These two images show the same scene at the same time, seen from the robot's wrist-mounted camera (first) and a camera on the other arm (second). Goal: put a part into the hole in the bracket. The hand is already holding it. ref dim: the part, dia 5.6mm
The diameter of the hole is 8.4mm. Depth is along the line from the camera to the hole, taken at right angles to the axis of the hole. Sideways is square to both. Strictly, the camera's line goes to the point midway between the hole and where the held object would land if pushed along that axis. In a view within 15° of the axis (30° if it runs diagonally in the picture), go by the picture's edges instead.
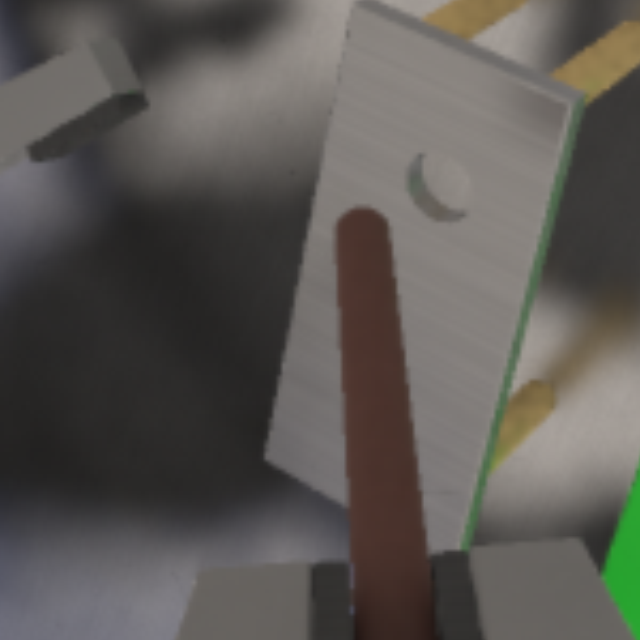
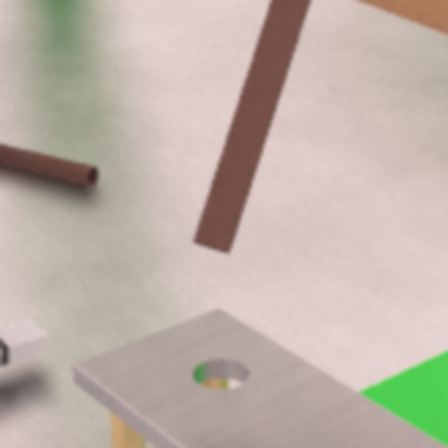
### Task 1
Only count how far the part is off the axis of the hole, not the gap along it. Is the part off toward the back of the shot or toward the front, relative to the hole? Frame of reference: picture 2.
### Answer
Toward the back
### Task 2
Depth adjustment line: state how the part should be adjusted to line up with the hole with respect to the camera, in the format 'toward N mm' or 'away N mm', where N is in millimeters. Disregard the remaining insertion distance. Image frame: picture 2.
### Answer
toward 3.5 mm
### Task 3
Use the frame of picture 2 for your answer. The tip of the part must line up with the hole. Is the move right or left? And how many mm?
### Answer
right, 1.1 mm
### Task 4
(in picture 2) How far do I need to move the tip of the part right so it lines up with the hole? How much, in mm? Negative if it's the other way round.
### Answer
1.1
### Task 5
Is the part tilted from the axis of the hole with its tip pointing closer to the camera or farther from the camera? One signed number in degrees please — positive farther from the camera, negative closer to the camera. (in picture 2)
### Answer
-29
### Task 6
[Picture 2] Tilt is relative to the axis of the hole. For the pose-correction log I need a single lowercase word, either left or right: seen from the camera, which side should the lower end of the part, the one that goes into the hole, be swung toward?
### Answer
right
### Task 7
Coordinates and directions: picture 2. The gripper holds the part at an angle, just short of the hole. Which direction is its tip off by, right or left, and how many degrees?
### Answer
Left, 18 degrees
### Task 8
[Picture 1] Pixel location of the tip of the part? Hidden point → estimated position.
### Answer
(362, 232)
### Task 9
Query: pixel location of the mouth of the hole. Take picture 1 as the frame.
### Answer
(439, 187)
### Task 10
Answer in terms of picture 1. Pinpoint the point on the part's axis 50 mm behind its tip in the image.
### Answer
(384, 497)
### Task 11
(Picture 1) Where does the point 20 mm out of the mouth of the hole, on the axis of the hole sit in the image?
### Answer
(340, 260)
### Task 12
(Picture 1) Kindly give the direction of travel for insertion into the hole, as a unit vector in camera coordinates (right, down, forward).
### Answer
[0.54, -0.29, 0.79]
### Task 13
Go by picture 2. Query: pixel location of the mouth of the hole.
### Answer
(220, 373)
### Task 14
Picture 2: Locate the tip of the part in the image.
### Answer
(211, 248)
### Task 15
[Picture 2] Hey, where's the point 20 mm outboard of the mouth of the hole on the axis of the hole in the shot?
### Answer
(219, 251)
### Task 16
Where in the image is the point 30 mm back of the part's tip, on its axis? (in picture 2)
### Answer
(275, 49)
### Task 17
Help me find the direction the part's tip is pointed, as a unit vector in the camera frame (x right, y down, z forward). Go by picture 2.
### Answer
[-0.30, 0.95, -0.05]
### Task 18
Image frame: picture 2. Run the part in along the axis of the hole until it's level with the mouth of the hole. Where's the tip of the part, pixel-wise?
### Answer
(212, 361)
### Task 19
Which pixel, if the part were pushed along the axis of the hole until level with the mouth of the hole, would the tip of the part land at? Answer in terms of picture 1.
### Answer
(454, 165)
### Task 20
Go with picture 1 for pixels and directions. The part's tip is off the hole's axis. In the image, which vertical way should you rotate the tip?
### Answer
Down
